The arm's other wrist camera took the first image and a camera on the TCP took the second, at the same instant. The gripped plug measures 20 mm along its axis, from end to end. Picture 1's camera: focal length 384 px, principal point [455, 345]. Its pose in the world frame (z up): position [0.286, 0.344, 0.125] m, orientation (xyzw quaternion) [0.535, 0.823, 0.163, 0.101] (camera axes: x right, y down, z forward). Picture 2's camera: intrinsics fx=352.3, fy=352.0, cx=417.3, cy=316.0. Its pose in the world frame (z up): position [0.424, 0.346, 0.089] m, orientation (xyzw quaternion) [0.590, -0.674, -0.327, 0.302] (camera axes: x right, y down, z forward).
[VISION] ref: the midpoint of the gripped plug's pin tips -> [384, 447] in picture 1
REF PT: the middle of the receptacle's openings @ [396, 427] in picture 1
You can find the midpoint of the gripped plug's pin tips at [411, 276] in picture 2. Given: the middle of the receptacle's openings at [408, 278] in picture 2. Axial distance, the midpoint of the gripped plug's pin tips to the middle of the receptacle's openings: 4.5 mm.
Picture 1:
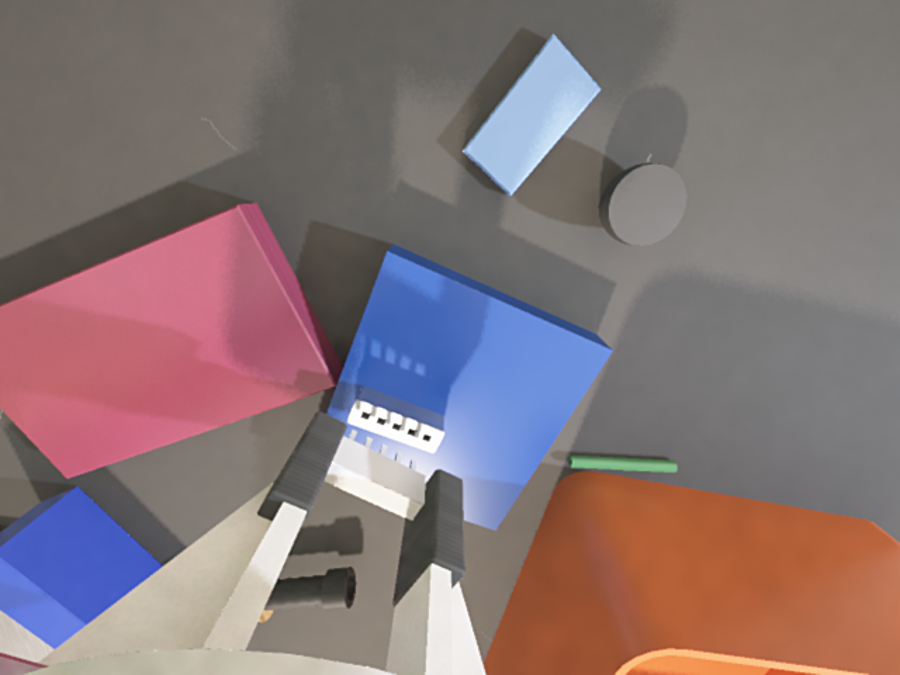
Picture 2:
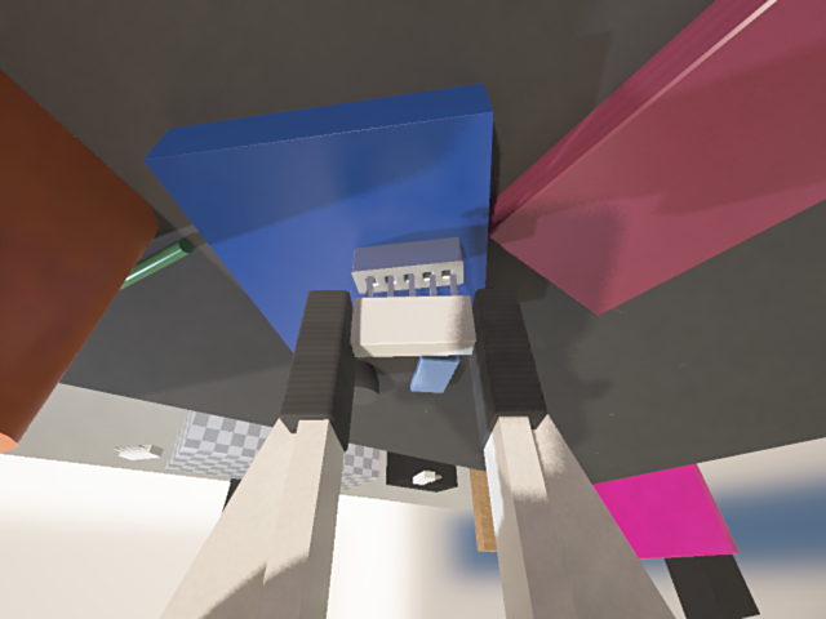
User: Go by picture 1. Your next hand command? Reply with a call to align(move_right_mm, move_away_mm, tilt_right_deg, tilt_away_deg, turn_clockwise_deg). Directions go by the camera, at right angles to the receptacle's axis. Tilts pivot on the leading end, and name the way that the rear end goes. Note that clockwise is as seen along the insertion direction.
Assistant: align(2.2, -4.7, -1, 4, -7)
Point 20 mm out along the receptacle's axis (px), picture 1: [386, 471]
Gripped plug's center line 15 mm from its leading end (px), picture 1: [376, 479]
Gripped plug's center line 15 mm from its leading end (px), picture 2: [413, 328]
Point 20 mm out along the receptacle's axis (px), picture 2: [409, 340]
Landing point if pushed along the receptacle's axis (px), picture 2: [411, 264]
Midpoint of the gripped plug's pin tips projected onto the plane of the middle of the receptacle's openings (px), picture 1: [386, 438]

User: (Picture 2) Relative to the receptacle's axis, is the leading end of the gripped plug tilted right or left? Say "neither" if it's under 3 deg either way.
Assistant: neither
